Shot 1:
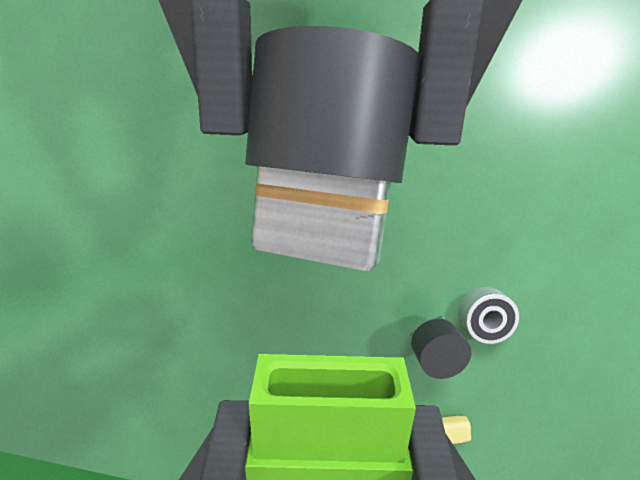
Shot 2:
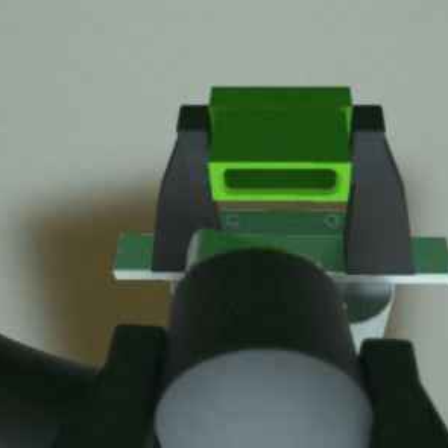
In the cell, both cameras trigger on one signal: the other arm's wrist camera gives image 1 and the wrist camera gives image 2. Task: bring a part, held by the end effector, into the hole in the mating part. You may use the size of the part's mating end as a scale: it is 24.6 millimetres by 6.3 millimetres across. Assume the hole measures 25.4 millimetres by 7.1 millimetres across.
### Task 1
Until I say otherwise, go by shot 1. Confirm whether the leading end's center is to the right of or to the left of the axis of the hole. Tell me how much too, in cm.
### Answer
0.5 cm left

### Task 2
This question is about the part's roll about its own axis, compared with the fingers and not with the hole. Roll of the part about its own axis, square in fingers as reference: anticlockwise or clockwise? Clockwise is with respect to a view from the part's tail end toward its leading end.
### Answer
Clockwise

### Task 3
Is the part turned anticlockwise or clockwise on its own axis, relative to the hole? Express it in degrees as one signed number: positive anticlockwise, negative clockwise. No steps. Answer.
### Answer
-20.6

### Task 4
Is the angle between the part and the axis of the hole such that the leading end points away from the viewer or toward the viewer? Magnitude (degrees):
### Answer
19.3° toward

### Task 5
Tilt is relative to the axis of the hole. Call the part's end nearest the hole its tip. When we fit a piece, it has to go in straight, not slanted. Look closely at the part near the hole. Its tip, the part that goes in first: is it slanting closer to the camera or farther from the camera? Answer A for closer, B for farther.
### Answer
A

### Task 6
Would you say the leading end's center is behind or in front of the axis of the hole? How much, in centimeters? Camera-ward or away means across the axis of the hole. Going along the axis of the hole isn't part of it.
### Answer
0.7 cm behind
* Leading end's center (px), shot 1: [312, 257]
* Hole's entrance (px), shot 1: [331, 379]
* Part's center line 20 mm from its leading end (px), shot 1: [325, 149]
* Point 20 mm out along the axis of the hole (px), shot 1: [336, 298]
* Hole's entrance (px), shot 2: [279, 182]
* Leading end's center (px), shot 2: [254, 255]
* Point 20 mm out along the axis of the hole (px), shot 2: [278, 259]
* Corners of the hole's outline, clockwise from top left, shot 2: [222, 171], [337, 171], [335, 192], [224, 192]
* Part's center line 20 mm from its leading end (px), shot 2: [259, 334]
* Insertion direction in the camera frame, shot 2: [0.03, -0.64, 0.77]
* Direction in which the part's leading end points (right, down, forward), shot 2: [-0.05, -0.35, 0.93]
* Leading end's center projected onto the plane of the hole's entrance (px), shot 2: [259, 159]
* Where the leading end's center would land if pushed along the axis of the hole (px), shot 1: [311, 352]

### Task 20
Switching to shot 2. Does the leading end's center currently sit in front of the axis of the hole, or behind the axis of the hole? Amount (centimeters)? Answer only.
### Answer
0.7 cm in front
